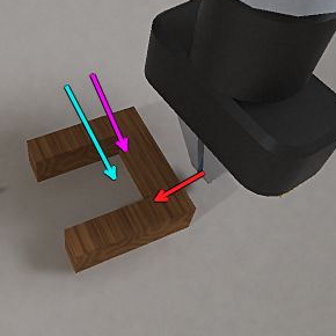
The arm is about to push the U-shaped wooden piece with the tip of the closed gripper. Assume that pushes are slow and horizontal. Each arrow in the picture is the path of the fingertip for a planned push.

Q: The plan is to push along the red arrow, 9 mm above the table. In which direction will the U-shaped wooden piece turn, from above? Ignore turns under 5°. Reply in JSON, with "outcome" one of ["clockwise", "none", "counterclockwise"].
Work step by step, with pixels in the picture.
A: The push goes from (202, 173) to (156, 199).
In the picture, it goes mostly left.
The center of mass is at (117, 179).
The push's line passes below the center of mass.
Pushing left, below the center of mass, turns it clockwise.
Answer: {"outcome": "clockwise"}
